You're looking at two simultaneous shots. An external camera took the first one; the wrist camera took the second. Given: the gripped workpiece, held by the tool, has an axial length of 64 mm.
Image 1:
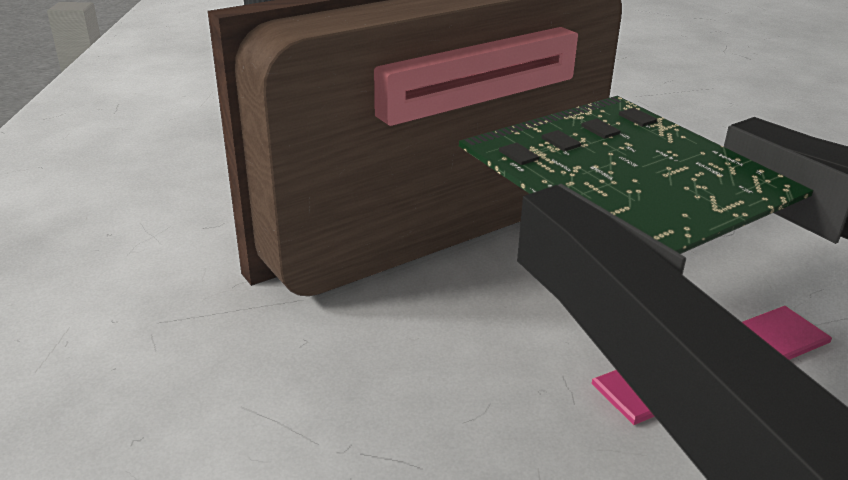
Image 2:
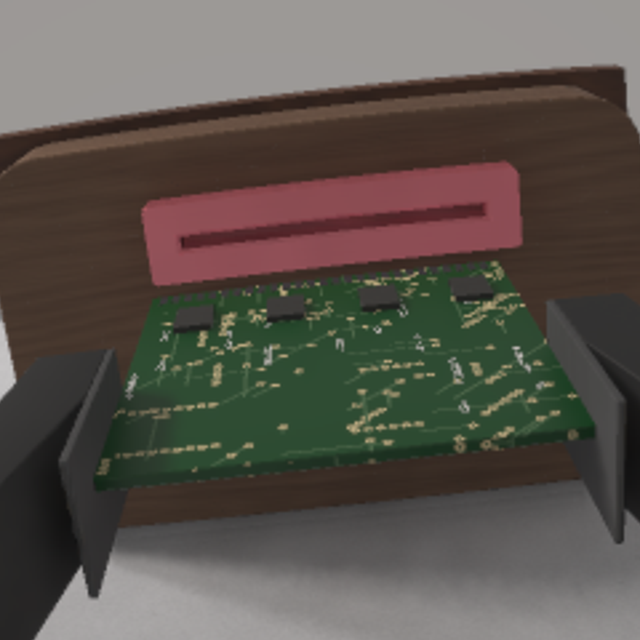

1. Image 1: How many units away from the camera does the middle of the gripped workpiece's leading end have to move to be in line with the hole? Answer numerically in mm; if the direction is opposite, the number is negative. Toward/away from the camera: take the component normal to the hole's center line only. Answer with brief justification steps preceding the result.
Image 1: leading end at (542, 119), hole at (488, 76)
Image 2: leading end at (325, 282), hole at (333, 226)
Let g be the gap along the axis, d the offset away from image 1's camera, and s the offset downward in image 1
s ≈ 3.6 mm
In image 1 it looks 18.3 mm out along the axis: 0.69 g + 0.72 d - 0.01 s = 18.3
In image 2 it looks -2.8 mm across the axis (right is positive): 0.82 d - 0.57 s = -2.8
Solving: g = 27.5 mm, d = -0.9 mm
So: 0.9

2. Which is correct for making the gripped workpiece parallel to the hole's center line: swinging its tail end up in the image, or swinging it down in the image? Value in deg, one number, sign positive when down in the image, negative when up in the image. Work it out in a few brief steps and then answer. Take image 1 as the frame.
Leading end at (542, 119)
50 mm back along its center line: (686, 199)
If it were straight, that would be at (687, 194)
The difference has a component of 5.2 px down in the image
At about 4.46 px/mm, that's 5.2 / 4.46 = 1.2 mm
Its tail end leans asin(1.2 / 50) = 1° that way, so its leading end points up in the image
So: -1

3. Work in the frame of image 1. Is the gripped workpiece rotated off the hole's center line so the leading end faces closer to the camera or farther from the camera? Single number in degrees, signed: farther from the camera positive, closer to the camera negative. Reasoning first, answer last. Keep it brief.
Leading end at (542, 119)
50 mm back along its center line: (686, 199)
If it were straight, that would be at (687, 194)
The difference has a component of 1.6 px farther from the camera
At about 2.29 px/mm, that's 1.6 / 2.29 = 0.7 mm
Its tail end leans asin(0.7 / 50) = 1° that way, so its leading end points closer to the camera
So: -1

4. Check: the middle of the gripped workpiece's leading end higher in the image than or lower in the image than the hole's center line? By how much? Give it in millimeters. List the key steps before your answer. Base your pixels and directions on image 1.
Leading end at (542, 119), hole at (488, 76)
Gap along the axis ≈ 27.6 mm
Pushed straight in, it lands at (480, 86)
Its miss has a component of 12.5 px down in the image
Scale that way ≈ 3.44 px/mm
Offset = 12.5 / 3.44 = 3.6 mm
So: lower, 3.6 mm
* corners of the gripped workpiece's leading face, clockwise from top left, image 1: (461, 139), (614, 95), (613, 100), (460, 145)
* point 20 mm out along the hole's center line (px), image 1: (532, 98)
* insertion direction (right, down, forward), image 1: [-0.56, -0.45, 0.70]
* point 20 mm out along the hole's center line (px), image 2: (338, 253)
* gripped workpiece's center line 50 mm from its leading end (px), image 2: (339, 409)
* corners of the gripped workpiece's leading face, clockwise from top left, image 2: (158, 297), (492, 260), (492, 269), (159, 306)
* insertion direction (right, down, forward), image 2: [0.02, -0.40, 0.92]
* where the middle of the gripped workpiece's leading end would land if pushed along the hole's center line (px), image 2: (320, 241)

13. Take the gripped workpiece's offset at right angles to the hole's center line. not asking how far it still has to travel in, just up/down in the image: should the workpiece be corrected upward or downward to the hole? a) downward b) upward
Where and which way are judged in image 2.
b

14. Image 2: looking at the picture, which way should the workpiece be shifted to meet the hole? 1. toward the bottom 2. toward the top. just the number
2
